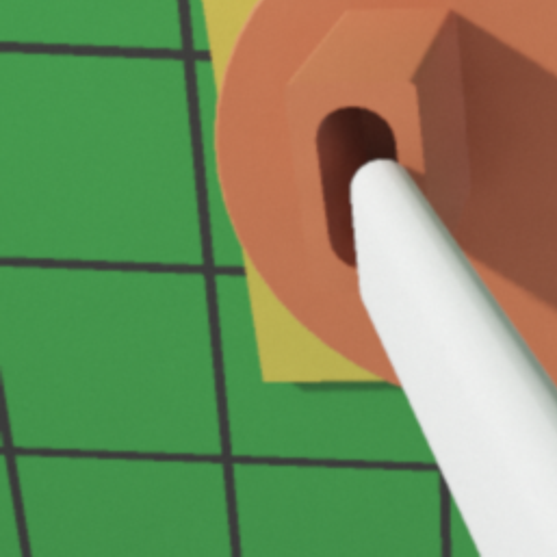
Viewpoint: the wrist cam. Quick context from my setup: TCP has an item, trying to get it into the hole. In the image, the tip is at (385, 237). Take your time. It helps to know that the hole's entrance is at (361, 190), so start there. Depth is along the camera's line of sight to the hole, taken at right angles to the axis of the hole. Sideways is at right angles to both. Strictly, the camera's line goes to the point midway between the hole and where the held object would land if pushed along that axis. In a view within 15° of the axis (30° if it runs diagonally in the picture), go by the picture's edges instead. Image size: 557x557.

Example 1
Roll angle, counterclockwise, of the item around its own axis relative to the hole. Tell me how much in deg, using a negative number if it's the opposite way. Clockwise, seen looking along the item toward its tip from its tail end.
-1.1
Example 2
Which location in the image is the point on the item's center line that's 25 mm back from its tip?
(422, 301)
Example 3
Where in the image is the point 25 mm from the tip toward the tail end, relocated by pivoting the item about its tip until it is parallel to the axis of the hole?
(344, 326)
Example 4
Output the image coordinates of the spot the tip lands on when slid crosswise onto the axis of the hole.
(357, 199)
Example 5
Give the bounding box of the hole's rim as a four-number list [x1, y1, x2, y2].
[316, 106, 406, 270]
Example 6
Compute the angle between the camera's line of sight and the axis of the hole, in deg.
30.6
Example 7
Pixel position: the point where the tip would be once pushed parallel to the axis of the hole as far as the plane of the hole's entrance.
(389, 228)
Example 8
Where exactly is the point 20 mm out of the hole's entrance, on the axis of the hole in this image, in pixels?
(327, 255)
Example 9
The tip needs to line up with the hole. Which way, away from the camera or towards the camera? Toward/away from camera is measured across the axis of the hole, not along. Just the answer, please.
towards
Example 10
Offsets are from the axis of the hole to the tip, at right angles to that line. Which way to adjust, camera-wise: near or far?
Near.
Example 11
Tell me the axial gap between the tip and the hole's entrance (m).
0.0029
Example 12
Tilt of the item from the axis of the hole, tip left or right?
left
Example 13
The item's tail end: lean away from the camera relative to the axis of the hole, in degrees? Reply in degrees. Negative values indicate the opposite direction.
-17.3
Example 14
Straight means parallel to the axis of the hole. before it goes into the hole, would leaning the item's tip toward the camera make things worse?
no
